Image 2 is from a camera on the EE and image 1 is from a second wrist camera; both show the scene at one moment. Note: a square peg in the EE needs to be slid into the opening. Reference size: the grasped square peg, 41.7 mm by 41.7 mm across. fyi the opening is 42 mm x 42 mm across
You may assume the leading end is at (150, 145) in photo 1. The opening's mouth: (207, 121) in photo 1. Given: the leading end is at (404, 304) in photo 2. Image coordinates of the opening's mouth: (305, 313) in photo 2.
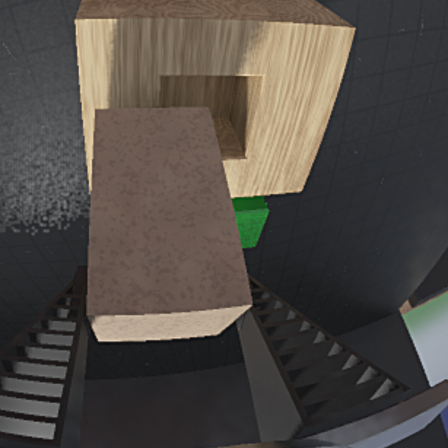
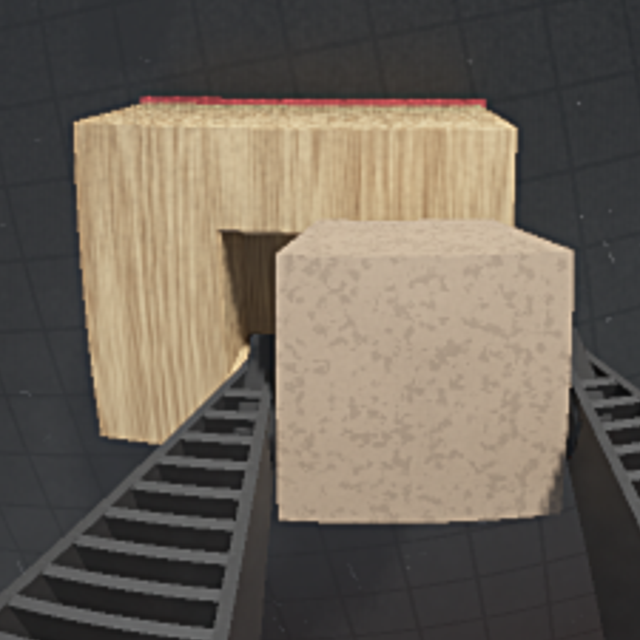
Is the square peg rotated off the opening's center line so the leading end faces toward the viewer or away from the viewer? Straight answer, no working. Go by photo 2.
away

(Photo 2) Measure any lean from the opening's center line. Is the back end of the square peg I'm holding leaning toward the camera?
Yes.

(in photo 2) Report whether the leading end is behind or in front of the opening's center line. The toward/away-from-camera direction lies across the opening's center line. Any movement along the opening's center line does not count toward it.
in front

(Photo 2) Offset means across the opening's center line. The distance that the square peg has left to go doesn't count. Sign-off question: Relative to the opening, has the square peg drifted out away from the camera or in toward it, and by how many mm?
In toward the camera, 7.6 mm

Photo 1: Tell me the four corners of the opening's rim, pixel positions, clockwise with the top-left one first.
(160, 77), (263, 77), (245, 157), (155, 161)

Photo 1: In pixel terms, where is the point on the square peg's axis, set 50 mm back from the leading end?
(159, 262)

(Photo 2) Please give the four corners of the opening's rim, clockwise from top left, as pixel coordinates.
(220, 233), (389, 236), (387, 385), (227, 380)

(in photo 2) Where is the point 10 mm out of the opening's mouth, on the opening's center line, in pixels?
(301, 328)

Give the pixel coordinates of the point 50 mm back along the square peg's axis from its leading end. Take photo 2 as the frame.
(416, 357)

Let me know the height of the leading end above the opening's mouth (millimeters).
7.4 mm

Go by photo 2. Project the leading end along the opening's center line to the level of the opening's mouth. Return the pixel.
(403, 293)

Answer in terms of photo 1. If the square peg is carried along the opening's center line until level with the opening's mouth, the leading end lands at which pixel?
(148, 134)
